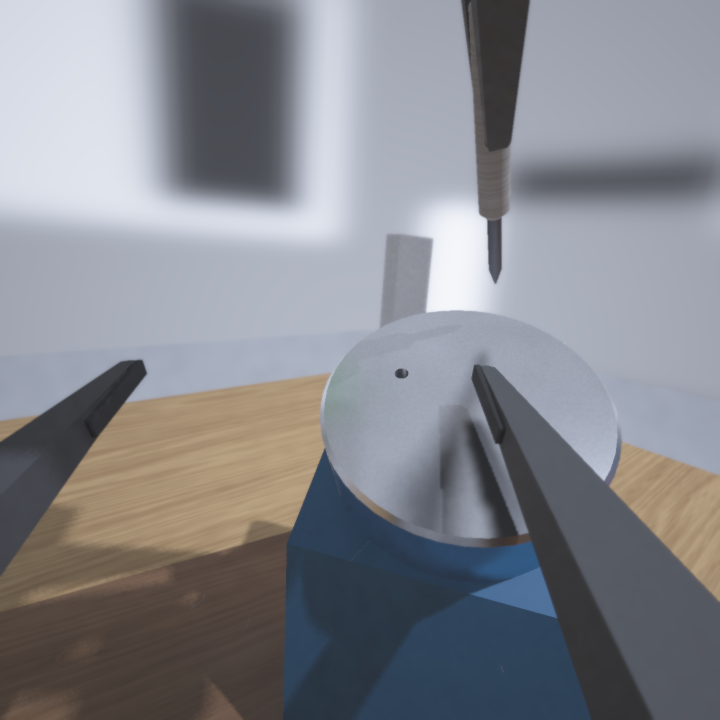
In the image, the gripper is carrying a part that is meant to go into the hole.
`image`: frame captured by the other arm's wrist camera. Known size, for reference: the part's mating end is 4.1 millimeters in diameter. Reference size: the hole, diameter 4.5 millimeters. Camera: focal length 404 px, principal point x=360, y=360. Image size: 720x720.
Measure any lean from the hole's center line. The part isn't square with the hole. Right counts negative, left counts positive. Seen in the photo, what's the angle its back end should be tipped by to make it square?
-8°
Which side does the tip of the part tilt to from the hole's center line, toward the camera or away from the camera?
Away
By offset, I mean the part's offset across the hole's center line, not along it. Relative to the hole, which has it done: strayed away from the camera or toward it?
away
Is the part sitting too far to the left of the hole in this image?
No
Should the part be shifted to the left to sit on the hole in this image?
Yes
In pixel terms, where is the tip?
x=495, y=283
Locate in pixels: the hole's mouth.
x=401, y=373
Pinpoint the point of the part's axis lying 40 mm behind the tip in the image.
x=493, y=162
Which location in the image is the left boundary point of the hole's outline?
x=394, y=373
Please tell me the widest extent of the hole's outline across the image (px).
14 px
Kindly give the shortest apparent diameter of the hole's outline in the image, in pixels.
10 px
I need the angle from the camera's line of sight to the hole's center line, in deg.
42°
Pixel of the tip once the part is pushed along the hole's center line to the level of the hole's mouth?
x=489, y=319
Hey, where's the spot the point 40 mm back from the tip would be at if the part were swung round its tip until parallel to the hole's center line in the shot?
x=515, y=154
